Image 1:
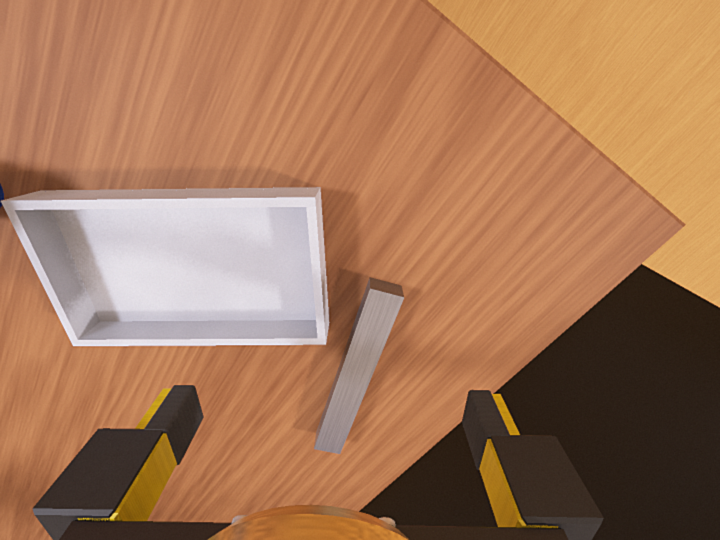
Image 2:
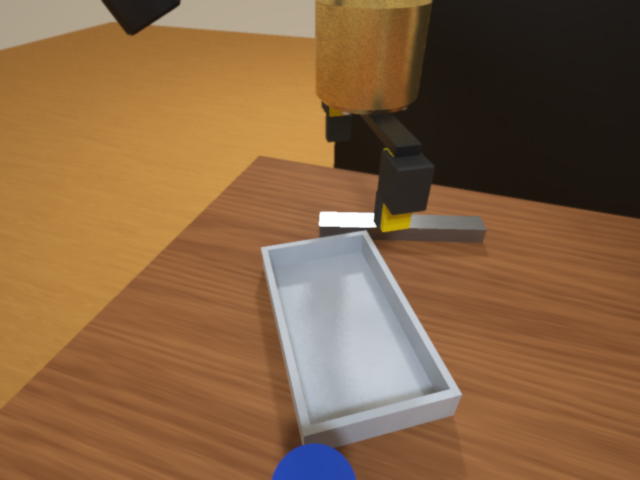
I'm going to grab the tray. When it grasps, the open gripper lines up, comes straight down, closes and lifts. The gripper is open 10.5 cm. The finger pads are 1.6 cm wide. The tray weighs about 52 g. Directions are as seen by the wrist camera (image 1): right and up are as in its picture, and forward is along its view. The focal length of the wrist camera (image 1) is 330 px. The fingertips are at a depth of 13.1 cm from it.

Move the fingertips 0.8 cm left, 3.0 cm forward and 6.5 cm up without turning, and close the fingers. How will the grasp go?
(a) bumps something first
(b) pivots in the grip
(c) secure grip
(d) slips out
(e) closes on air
c

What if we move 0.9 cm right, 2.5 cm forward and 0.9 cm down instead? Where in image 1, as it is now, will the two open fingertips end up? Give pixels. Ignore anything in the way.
(244, 398) and (465, 402)

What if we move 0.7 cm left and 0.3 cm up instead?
(182, 393) and (446, 397)

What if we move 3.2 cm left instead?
(120, 401) and (385, 406)

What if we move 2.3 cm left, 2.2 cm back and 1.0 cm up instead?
(99, 397) and (417, 402)

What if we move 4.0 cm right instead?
(300, 401) and (564, 406)

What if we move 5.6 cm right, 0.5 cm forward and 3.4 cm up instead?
(342, 313) and (595, 317)

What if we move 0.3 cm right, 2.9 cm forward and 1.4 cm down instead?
(234, 406) and (450, 409)

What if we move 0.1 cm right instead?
(202, 401) and (466, 406)
